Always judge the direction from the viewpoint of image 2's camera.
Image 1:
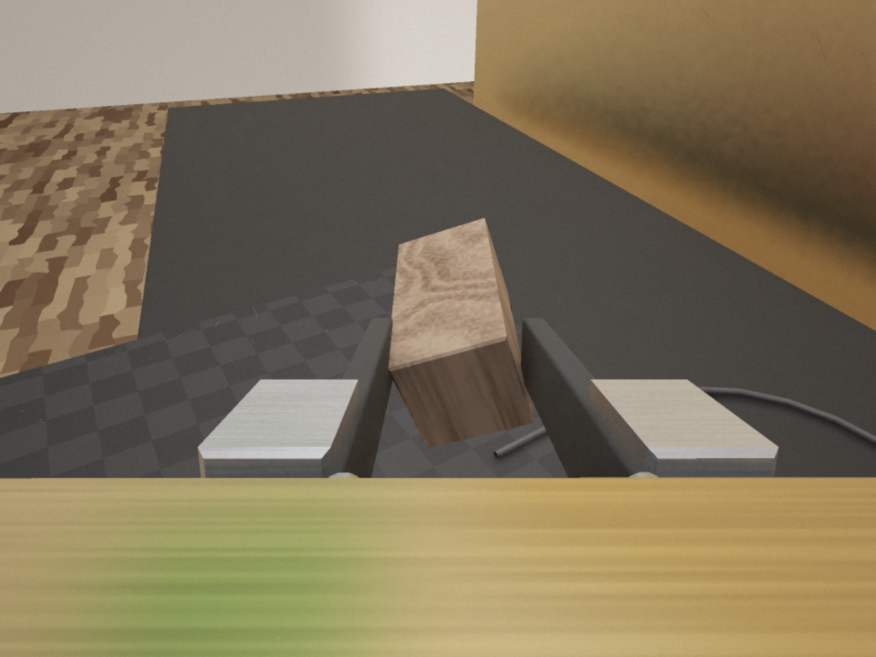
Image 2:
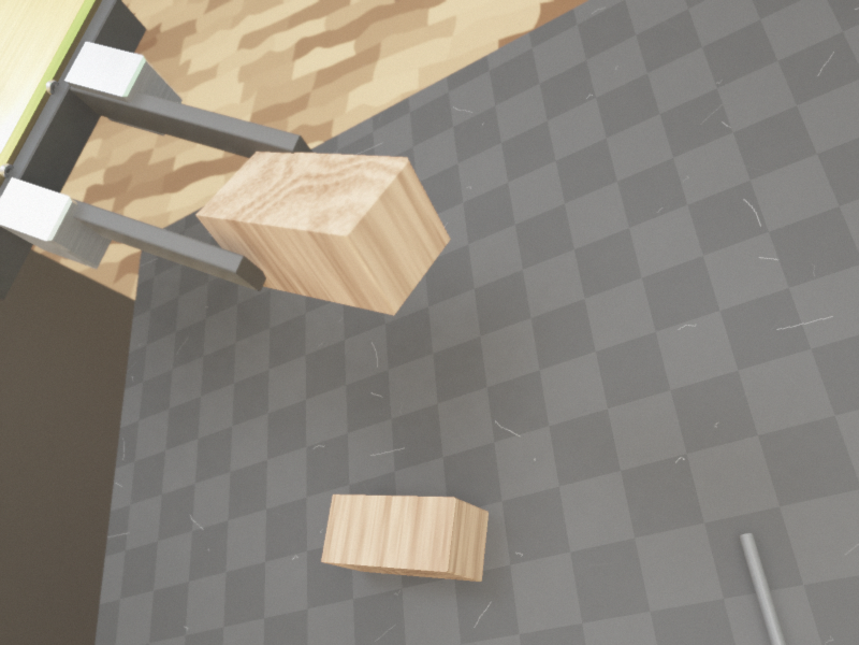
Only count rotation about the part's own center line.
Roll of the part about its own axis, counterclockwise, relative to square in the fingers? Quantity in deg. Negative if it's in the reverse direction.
-19
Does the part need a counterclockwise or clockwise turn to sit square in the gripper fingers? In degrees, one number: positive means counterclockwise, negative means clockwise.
19
